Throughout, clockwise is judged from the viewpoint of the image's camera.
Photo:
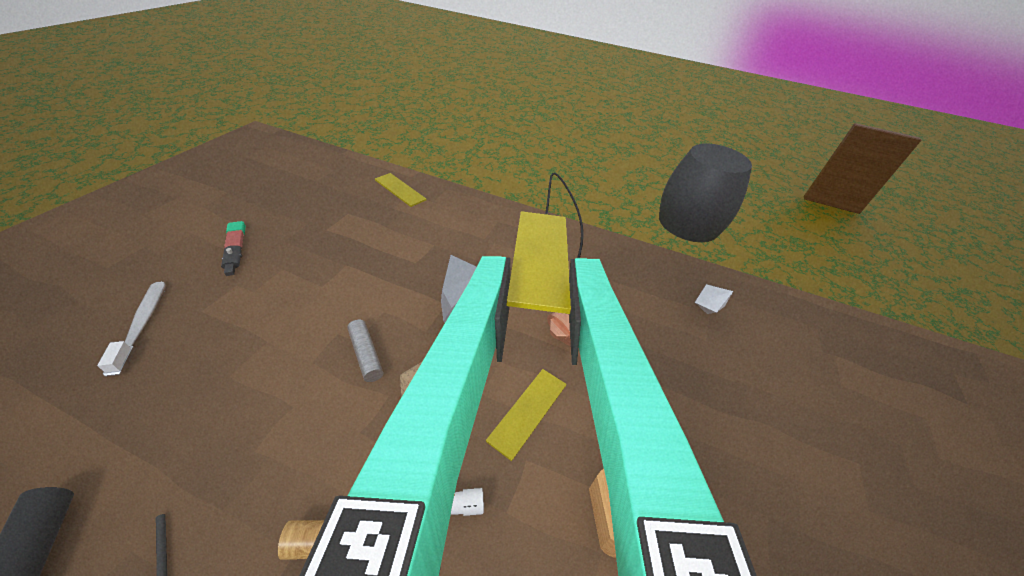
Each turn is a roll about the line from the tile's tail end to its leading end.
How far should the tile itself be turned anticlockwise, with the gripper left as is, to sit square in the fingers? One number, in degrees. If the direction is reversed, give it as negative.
7
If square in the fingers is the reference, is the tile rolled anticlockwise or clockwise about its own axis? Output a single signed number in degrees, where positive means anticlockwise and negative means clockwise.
-7
